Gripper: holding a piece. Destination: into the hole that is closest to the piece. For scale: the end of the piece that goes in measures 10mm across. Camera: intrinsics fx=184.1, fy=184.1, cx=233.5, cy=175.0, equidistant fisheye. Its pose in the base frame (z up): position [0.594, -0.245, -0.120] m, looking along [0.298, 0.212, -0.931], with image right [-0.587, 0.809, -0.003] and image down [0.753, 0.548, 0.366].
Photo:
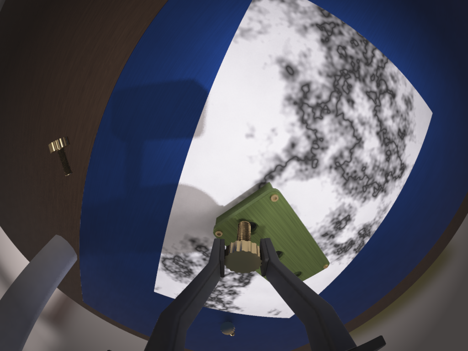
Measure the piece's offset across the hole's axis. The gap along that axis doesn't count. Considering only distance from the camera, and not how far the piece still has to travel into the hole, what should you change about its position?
Move it farther from the camera

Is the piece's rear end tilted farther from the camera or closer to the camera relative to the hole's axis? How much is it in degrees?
Farther, 3°

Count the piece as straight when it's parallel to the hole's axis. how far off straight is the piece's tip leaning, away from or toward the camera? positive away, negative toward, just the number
-3°

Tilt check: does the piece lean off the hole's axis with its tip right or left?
Right

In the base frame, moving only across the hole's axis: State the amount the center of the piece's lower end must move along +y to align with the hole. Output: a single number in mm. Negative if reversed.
7.3

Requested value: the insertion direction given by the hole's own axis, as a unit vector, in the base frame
[0.00, 0.00, -1.00]

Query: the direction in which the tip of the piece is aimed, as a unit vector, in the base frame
[-0.09, 0.02, -1.00]
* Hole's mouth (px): [250, 228]
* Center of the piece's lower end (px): [244, 225]
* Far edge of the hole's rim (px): [250, 233]
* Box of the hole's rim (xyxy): [243, 223, 256, 233]
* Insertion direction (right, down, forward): [0.00, -0.37, 0.93]
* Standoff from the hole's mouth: 3.0 mm
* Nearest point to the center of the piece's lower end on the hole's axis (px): [250, 230]
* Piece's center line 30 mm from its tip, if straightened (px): [246, 253]
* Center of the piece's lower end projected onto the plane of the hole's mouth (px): [244, 223]
